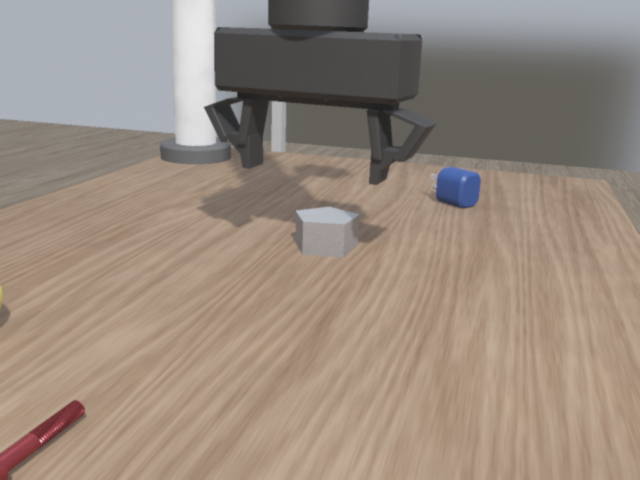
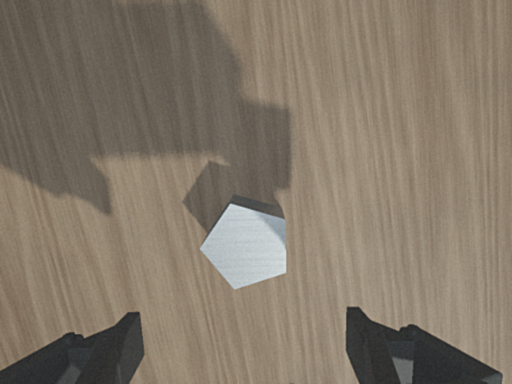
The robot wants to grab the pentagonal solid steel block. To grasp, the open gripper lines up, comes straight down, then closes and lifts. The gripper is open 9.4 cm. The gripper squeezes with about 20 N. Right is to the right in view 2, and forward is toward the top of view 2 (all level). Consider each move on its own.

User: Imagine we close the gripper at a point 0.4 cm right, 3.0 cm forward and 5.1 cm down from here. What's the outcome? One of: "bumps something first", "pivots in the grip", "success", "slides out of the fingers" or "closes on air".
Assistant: success

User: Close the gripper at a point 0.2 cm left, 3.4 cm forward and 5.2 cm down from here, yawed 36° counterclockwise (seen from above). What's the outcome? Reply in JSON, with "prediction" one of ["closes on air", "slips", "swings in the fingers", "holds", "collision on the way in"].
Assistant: {"prediction": "holds"}

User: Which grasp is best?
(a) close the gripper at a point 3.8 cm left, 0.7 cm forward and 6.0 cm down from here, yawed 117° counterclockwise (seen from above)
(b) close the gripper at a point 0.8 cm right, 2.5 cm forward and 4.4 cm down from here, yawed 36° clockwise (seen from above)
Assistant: (b)

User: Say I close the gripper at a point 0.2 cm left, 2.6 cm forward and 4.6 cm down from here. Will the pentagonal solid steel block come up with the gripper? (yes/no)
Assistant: yes

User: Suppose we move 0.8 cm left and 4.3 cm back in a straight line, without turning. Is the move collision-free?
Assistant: Yes.

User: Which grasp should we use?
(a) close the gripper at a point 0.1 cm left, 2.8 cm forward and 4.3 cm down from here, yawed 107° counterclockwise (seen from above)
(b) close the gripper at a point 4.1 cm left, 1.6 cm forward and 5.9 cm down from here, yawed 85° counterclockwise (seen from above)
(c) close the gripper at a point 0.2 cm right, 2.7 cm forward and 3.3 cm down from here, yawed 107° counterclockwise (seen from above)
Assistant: (a)

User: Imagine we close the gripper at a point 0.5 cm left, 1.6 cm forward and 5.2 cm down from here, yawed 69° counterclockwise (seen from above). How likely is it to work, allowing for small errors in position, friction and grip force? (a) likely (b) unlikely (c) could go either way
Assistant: a
